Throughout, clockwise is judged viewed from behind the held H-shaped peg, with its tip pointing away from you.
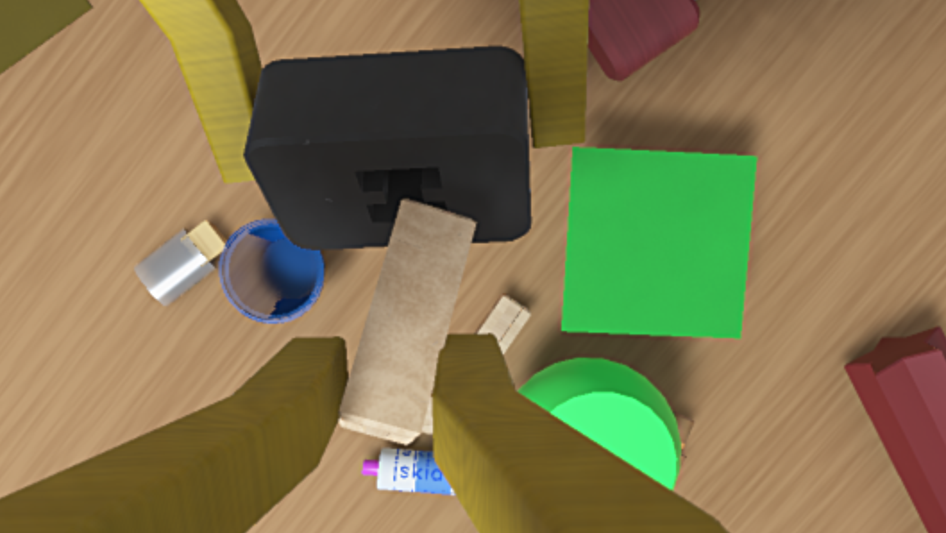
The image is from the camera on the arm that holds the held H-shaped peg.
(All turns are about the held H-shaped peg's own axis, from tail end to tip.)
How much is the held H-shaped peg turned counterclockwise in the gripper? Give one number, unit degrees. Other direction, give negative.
-12
